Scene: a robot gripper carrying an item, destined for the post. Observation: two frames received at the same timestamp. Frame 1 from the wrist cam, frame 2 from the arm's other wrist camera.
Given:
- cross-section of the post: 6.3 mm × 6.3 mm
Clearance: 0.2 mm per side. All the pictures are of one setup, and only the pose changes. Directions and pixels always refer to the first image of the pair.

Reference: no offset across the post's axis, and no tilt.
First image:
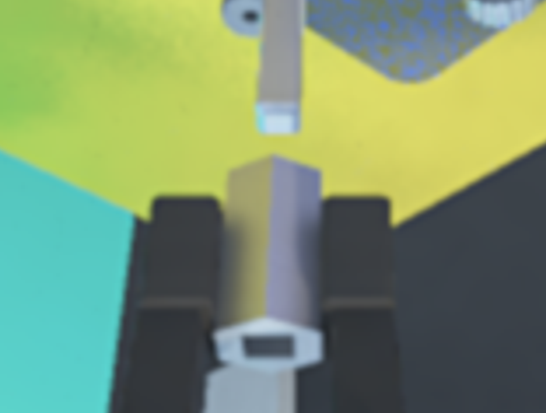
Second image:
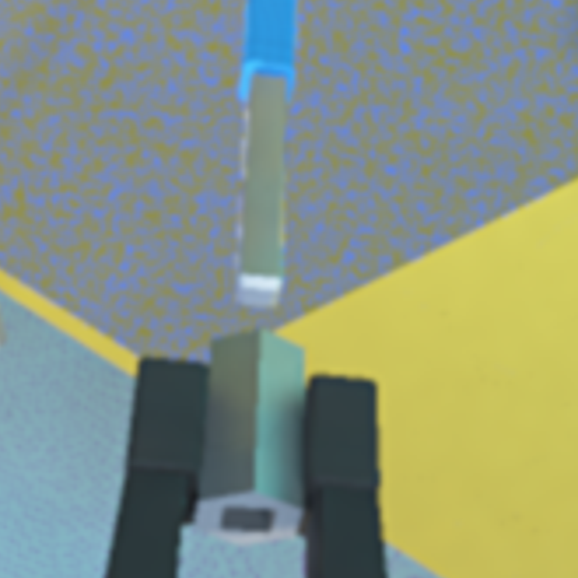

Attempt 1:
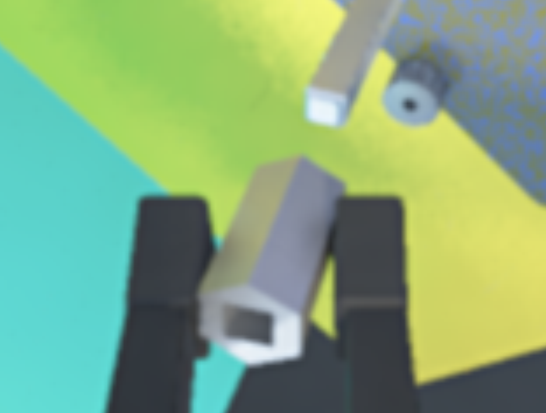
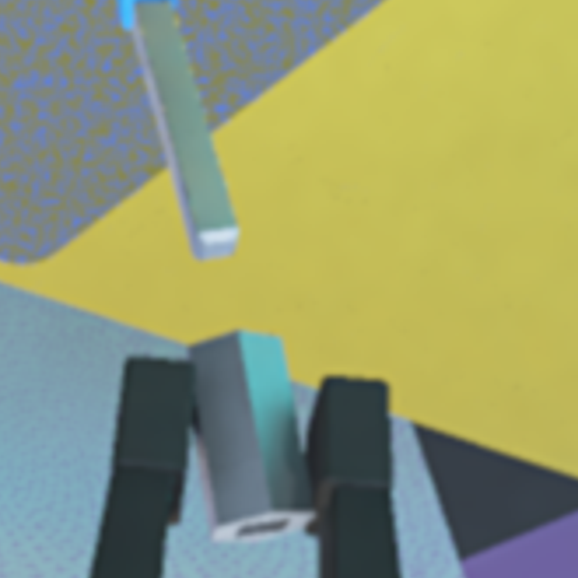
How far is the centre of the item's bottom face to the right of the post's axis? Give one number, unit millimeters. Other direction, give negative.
2.1
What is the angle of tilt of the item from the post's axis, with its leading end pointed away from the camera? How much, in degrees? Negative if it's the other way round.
6
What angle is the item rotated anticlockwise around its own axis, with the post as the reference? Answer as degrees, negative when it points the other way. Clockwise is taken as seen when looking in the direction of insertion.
0
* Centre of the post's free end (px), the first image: (323, 112)

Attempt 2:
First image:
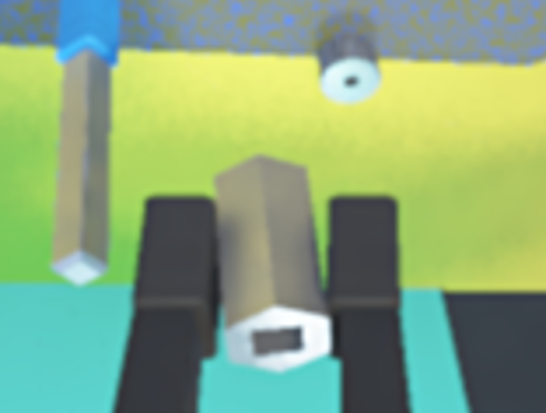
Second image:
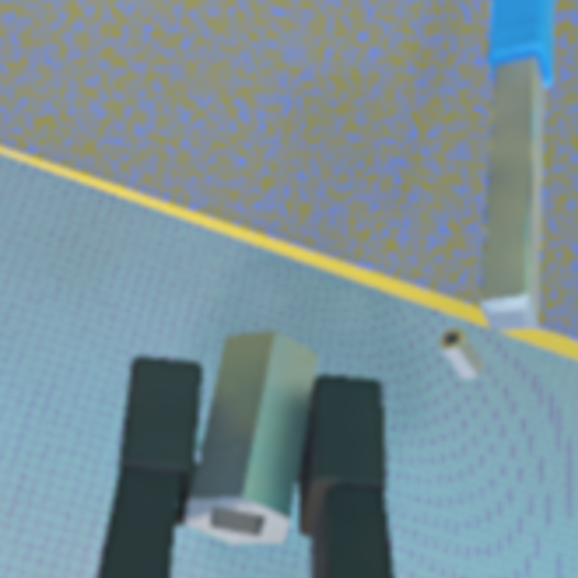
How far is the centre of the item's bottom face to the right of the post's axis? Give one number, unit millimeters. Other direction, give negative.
26.6
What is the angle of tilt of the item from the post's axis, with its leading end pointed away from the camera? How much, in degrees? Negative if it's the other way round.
0
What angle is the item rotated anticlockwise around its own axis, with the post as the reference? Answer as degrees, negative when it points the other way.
-32
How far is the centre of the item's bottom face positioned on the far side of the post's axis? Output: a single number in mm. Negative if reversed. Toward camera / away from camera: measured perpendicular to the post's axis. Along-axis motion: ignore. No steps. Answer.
-21.0
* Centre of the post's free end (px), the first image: (80, 273)

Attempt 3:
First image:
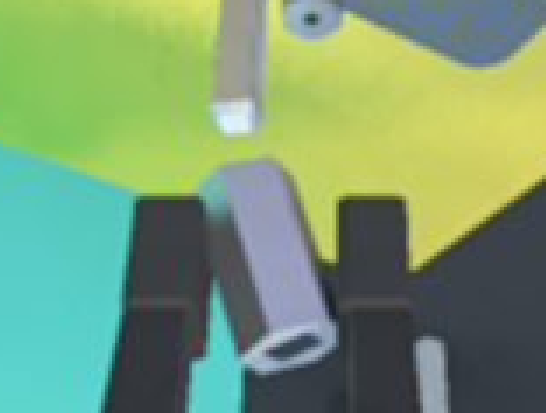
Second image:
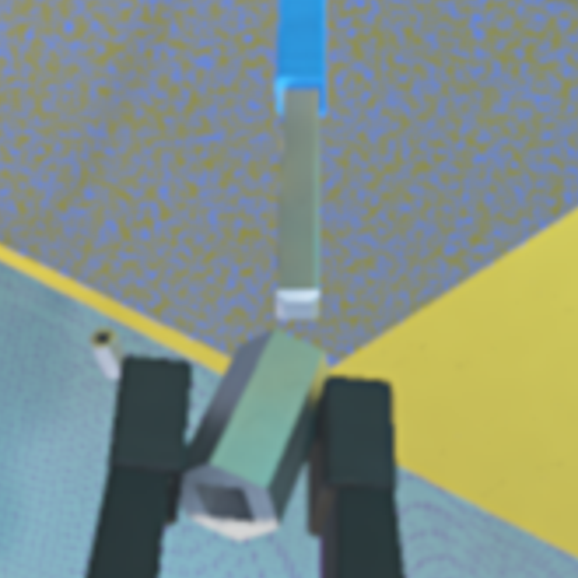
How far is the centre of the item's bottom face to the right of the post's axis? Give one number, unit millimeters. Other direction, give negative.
1.6
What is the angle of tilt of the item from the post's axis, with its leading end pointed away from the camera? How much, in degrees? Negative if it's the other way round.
-4
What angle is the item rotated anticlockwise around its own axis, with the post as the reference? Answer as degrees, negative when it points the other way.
12
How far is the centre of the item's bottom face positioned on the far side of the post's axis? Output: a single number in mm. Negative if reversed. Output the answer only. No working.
0.2
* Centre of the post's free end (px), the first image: (235, 122)

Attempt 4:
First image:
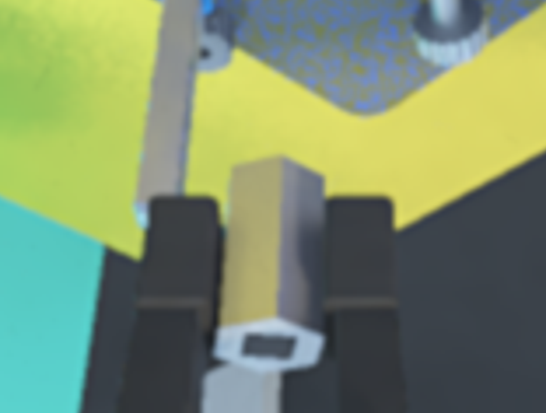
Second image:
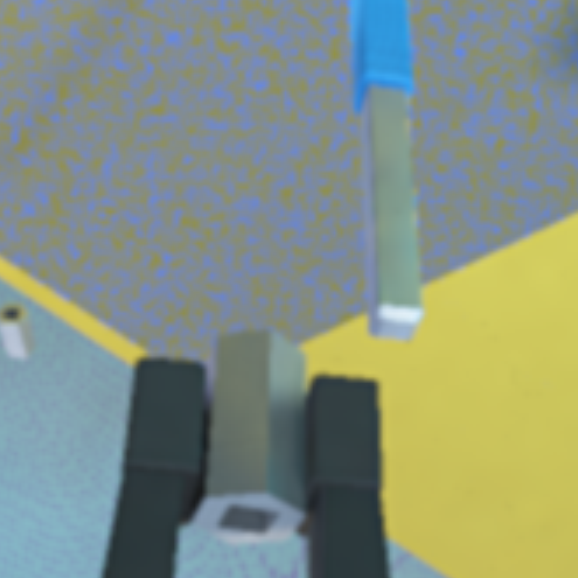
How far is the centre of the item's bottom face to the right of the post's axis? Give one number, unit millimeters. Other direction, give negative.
16.4
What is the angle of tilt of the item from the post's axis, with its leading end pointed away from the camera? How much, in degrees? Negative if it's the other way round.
0
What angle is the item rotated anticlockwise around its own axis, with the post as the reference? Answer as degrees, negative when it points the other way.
-10
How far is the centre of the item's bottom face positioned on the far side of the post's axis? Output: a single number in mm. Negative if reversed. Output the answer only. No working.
-12.0
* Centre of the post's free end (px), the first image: (156, 221)
